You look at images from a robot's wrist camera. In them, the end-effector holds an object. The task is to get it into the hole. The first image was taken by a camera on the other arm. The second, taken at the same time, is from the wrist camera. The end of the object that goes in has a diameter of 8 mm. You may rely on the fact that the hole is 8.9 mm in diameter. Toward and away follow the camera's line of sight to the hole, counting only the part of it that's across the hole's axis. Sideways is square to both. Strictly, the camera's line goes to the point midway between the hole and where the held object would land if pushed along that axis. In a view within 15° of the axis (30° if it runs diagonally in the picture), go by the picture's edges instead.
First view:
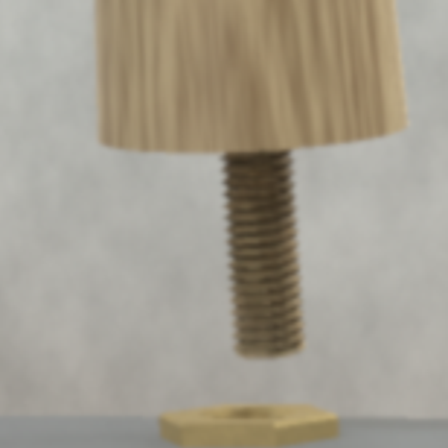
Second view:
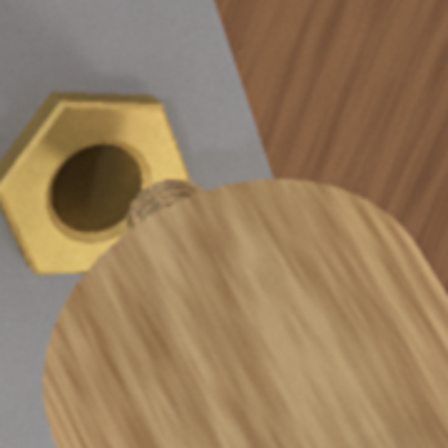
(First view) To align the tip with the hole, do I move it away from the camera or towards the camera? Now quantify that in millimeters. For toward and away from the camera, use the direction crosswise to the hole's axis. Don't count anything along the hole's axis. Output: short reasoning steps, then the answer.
The first view: tip at [269, 350], hole at [248, 413]
The second view: tip at [168, 216], hole at [100, 192]
Let g be the gap along the axis, d the offset away from the first view's camera, and s the offset to the right in the first view
s ≈ 2.3 mm
In the first view it looks 6.7 mm out along the axis: 0.99 g + 0.12 d = 6.7
In the second view it looks 3.1 mm across the axis (right is positive): 1.0 d - 0.04 s = 3.1
Solving: g = 6.4 mm, d = 3.2 mm
Final answer: towards, 3.2 mm

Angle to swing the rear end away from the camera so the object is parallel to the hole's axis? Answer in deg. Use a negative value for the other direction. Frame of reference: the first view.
9
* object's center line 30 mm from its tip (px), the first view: [251, 73]
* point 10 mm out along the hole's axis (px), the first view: [248, 319]
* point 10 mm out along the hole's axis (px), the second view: [144, 240]
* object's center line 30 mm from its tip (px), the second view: [272, 406]
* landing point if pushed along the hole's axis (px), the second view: [140, 186]
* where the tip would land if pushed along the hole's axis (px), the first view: [270, 409]
